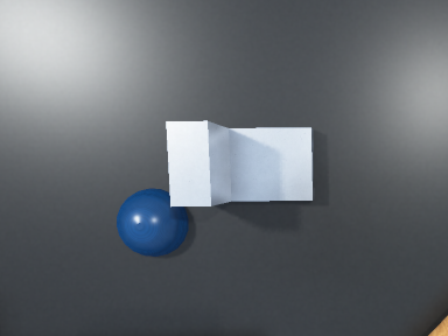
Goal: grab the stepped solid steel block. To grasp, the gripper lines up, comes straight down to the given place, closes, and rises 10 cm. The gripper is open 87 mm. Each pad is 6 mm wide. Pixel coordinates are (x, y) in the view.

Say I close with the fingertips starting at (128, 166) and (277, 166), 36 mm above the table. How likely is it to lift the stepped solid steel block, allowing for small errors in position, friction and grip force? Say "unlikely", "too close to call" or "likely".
likely
